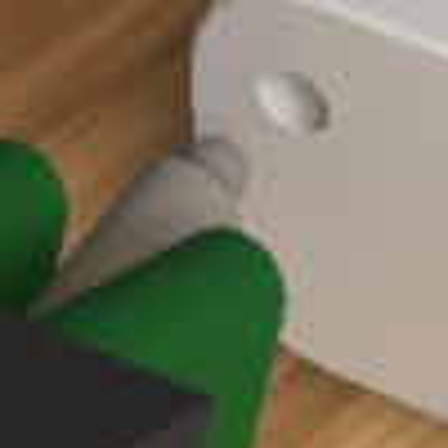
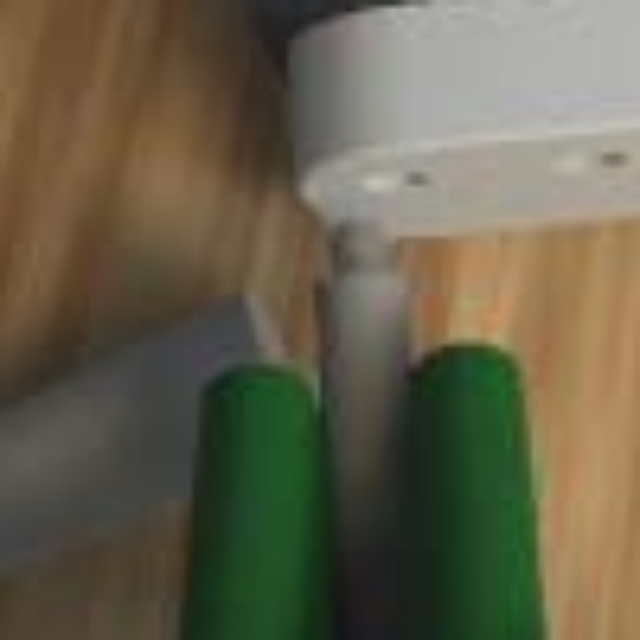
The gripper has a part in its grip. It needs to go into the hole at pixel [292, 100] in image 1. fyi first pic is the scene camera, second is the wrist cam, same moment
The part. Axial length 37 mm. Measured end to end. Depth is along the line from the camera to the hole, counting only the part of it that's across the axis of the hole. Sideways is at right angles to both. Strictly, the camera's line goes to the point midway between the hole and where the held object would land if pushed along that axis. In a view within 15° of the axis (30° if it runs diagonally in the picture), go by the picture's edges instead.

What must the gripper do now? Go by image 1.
Move the part 1.3 mm right and 7.2 mm to the near side. Then slide it straight in.
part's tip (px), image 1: [225, 155]
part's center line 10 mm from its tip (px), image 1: [152, 247]
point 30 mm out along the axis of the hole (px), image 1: [66, 387]
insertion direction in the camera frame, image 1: [0.45, -0.57, 0.69]
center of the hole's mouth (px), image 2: [396, 182]
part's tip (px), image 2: [356, 224]
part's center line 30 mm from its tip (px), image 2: [380, 582]
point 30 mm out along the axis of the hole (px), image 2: [422, 551]
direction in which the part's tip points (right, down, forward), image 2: [-0.10, -0.93, 0.34]
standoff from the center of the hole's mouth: 2.1 mm
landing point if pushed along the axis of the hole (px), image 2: [355, 201]
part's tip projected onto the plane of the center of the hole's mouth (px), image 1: [241, 136]
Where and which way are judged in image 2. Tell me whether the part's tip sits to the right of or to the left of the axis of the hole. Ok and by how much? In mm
left, 3.7 mm
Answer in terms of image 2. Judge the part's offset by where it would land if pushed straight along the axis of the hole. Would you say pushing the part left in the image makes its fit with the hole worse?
Yes
